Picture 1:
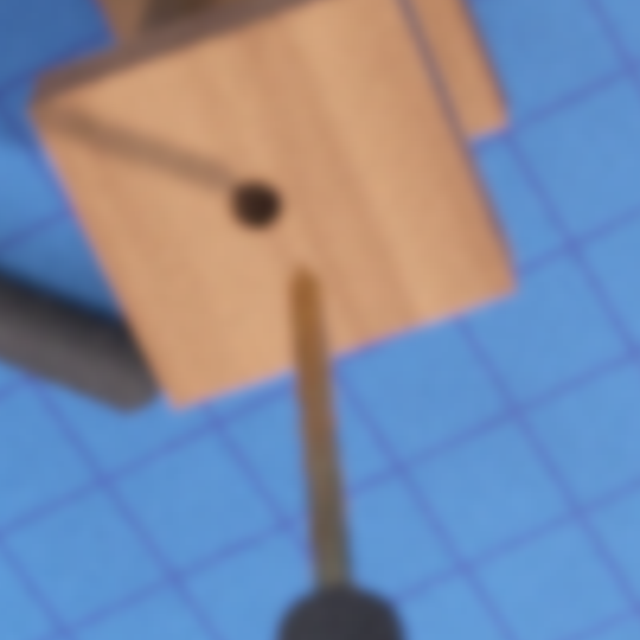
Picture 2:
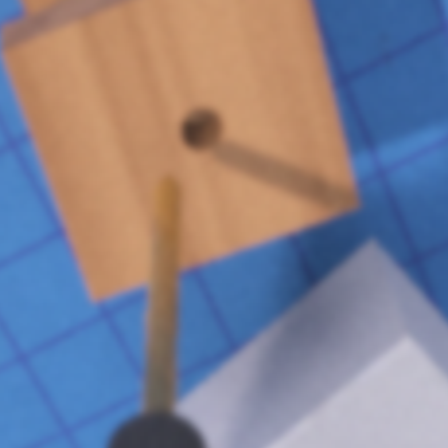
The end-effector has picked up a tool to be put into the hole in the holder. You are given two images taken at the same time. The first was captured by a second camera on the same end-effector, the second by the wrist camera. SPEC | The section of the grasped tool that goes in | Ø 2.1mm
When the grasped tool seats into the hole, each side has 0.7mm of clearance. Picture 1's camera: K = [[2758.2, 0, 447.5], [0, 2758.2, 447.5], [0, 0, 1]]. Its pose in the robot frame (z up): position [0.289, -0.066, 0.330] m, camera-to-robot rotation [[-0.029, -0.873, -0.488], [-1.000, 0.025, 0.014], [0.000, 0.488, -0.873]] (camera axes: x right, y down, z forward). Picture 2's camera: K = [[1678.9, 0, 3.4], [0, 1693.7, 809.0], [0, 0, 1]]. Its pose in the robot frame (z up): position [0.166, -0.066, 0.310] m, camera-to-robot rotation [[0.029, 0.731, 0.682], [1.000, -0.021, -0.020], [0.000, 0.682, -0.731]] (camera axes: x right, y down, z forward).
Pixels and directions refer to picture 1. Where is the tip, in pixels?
(302, 266)
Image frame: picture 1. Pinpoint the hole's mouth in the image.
(255, 205)
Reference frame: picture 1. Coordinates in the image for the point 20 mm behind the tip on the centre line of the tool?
(318, 427)
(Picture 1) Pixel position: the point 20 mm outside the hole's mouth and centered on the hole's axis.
(233, 353)
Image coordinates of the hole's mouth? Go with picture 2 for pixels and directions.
(201, 129)
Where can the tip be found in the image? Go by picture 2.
(168, 175)
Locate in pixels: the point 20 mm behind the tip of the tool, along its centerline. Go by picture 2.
(163, 296)
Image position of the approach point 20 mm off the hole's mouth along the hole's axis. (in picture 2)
(225, 238)
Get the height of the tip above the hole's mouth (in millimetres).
9
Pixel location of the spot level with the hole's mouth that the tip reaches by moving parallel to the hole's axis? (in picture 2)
(160, 130)
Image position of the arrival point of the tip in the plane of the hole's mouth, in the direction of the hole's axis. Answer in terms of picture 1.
(308, 204)
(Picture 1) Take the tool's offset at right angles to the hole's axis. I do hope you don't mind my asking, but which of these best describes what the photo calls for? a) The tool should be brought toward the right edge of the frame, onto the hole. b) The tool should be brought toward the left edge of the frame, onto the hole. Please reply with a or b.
b
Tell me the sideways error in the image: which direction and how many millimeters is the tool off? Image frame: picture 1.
Right, 3 mm
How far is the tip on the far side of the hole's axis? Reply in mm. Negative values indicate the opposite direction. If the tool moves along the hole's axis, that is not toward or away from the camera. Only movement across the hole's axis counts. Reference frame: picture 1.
-1
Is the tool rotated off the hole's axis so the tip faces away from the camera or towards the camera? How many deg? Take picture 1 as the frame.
1° away
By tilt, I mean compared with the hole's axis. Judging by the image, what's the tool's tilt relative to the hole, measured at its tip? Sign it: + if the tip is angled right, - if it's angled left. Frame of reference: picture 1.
-5°
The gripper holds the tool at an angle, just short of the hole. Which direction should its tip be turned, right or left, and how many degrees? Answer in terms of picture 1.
Right, 5 degrees
